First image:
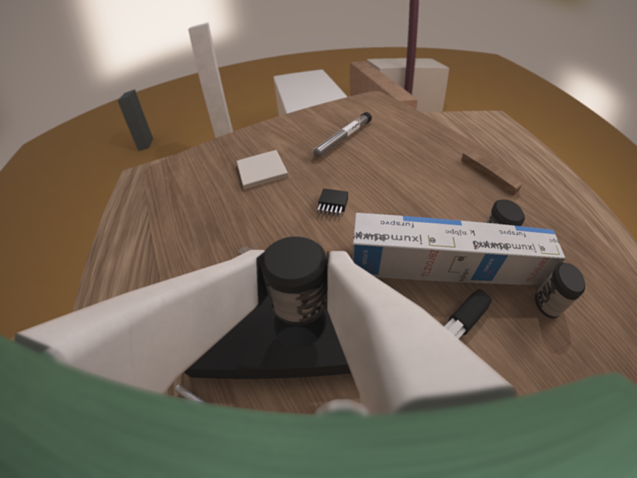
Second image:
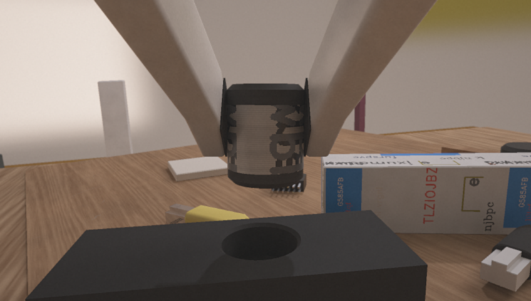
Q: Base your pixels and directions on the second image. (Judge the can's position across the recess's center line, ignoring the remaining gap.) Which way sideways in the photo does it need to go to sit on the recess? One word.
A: left

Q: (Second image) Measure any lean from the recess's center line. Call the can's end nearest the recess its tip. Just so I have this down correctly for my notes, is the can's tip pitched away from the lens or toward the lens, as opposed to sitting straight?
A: Toward

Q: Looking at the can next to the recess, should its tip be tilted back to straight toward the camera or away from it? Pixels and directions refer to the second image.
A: Its tip should be tilted back away from the camera.

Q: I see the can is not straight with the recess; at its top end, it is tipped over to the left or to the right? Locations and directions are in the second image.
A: It is tipped to the right.

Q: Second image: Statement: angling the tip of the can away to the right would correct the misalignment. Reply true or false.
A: true

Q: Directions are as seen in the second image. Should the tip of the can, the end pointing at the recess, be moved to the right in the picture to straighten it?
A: Yes
